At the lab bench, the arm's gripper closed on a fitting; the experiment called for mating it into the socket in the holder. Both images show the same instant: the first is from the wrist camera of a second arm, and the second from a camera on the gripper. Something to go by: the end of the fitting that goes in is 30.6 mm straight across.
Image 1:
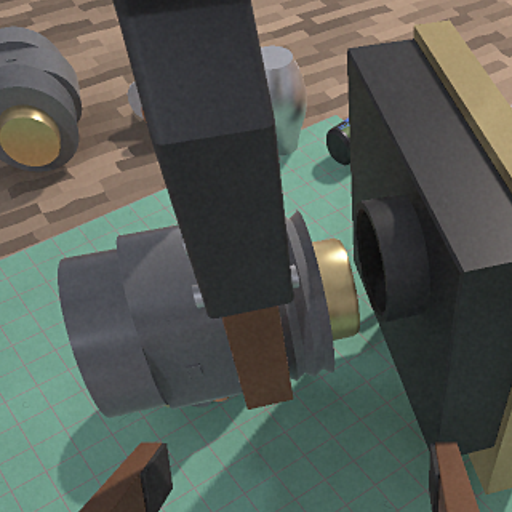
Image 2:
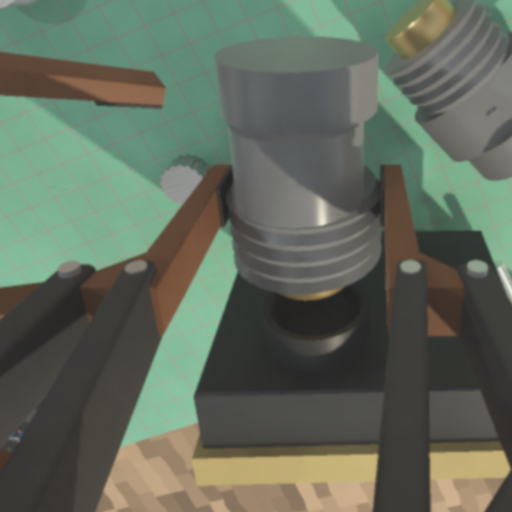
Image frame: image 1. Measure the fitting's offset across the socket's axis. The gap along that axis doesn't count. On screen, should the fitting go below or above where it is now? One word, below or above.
above

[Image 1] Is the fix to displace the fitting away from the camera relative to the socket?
No
